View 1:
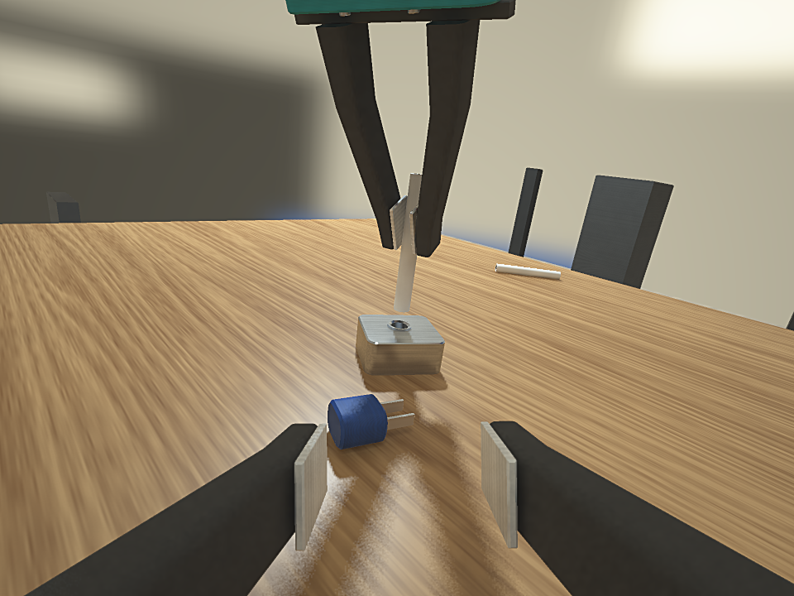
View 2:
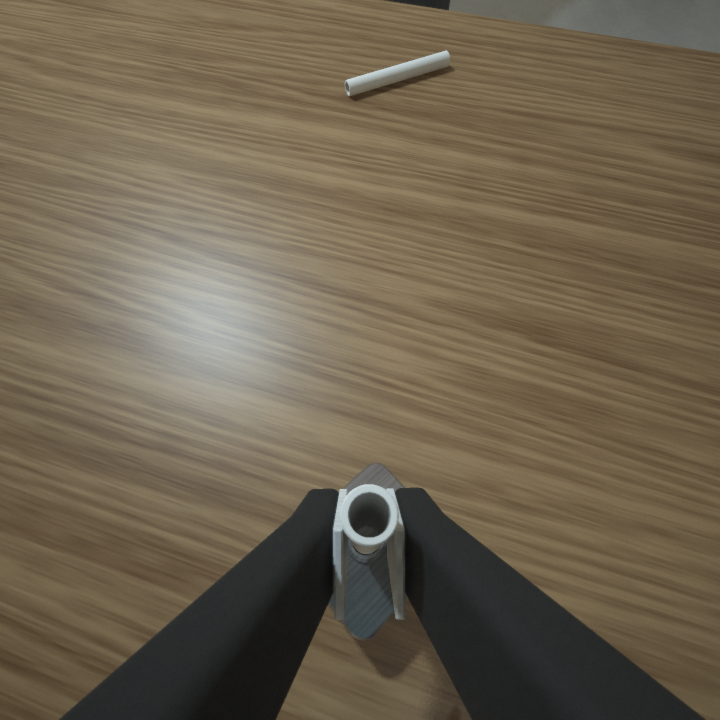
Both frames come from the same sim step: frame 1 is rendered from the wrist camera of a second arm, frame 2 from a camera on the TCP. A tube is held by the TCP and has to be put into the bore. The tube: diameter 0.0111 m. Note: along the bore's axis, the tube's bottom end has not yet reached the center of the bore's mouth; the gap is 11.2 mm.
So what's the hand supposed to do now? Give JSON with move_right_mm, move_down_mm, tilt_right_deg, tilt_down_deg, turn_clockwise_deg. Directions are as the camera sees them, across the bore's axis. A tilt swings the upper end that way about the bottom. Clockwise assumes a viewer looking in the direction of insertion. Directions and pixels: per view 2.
{"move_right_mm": 0.0, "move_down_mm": 0.0, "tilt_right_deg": 0, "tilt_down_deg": 0, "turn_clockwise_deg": 0}

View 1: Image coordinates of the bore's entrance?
(399, 324)

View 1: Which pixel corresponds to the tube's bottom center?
(401, 309)

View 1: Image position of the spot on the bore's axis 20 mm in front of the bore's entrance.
(403, 297)

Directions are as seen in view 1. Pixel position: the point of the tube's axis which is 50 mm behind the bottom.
(411, 237)

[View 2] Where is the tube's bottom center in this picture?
(366, 537)

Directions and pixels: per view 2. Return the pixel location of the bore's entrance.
(366, 539)

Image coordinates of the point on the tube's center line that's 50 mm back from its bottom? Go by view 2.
(367, 528)

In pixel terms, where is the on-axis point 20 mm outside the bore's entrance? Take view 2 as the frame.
(366, 536)

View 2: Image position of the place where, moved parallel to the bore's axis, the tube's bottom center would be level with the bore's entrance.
(366, 539)

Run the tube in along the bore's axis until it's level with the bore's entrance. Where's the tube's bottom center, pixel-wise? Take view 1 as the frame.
(399, 324)
